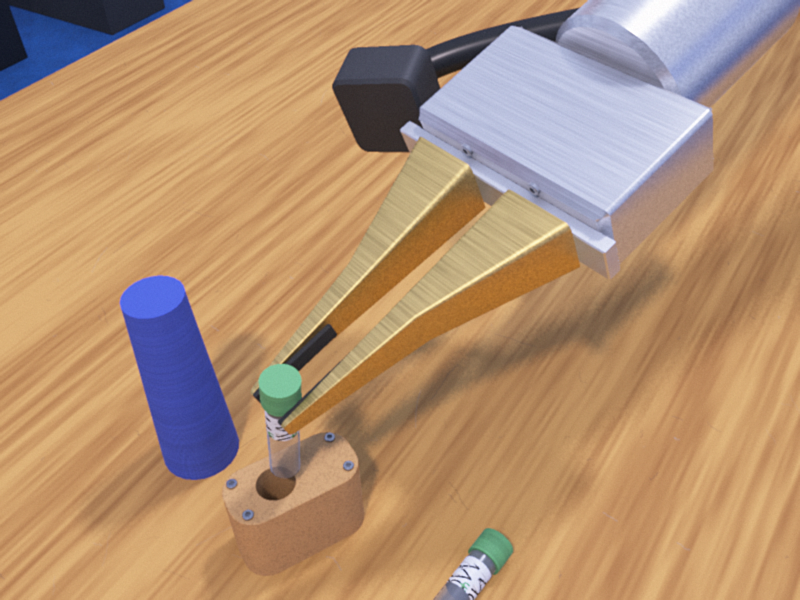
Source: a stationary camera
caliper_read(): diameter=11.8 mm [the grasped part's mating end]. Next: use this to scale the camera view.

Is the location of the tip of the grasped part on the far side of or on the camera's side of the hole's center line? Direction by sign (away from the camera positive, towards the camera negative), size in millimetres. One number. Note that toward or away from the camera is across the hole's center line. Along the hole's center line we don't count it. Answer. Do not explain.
2
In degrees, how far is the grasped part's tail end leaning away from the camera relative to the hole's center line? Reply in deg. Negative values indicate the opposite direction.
-7
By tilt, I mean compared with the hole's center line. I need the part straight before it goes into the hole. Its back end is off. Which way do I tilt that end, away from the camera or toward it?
Away from the camera.
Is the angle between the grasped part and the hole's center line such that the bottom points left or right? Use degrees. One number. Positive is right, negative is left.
-4
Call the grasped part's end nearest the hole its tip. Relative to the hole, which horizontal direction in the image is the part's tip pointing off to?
Left
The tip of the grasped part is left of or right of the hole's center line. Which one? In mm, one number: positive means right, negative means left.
5
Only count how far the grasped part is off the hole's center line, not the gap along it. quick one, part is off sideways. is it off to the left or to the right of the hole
to the right
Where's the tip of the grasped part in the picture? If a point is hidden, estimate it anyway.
(285, 466)
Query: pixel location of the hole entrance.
(275, 483)
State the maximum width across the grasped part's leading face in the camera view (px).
28 px
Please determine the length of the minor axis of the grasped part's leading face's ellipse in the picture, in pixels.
24 px
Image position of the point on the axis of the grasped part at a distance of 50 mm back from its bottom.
(280, 387)
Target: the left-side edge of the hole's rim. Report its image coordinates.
(255, 488)
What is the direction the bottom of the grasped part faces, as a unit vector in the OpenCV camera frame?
[-0.06, 0.68, 0.73]
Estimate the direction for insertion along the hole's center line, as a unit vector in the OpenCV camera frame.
[0.04, 0.74, 0.67]
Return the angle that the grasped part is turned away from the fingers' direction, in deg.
68°
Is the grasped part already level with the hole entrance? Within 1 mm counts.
No
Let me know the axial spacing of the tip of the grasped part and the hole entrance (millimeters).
7 mm
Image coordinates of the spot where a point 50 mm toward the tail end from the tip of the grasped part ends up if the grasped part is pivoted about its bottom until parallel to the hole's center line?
(265, 377)
